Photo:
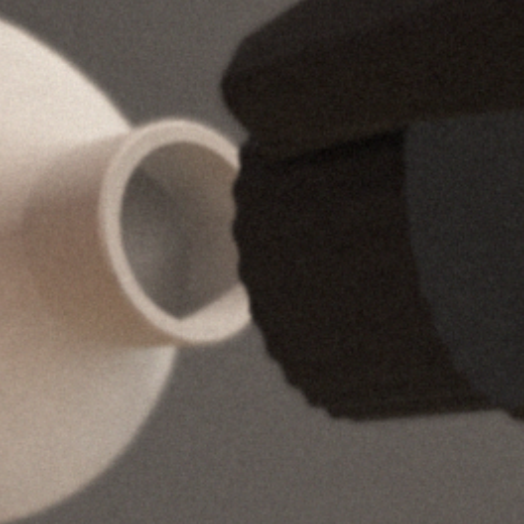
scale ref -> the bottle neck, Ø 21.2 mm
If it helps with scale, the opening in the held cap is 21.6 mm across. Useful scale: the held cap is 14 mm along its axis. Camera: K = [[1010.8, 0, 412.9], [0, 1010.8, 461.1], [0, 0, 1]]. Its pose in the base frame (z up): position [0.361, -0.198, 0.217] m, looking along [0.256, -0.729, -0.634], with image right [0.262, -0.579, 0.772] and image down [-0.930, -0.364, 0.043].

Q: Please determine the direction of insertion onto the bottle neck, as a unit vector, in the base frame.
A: [0.00, 0.00, -1.00]
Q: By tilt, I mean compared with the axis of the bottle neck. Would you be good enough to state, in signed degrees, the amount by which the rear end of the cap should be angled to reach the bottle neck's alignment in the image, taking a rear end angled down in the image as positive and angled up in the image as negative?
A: +3°
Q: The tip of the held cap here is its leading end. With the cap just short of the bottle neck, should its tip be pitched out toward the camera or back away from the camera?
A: Back away from the camera
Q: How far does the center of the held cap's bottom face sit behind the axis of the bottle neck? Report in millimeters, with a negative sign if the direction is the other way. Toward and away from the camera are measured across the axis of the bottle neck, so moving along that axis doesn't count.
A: -3.7
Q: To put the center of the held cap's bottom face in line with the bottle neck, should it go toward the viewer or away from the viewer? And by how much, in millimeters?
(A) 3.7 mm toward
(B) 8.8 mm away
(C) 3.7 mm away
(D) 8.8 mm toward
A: C
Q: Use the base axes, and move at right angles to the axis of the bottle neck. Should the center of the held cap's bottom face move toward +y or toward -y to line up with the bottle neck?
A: -y
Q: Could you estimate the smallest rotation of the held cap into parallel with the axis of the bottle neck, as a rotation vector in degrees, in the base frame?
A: [-6, -8, 0]
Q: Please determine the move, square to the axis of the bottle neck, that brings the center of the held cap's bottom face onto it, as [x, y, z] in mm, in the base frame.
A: [5.0, -0.9, 0.0]
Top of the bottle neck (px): (196, 234)
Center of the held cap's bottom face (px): (343, 255)
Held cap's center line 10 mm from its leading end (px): (452, 234)
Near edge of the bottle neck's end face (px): (107, 245)
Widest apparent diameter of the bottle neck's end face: 218 px
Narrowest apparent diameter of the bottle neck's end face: 165 px
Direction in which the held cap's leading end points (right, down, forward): [-0.85, 0.05, 0.52]
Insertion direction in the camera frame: [-0.77, -0.04, 0.63]
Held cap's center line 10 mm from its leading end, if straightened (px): (441, 243)
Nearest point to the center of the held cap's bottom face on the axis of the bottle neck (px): (367, 207)
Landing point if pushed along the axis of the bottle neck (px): (173, 275)
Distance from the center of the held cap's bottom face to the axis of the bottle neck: 5.1 mm
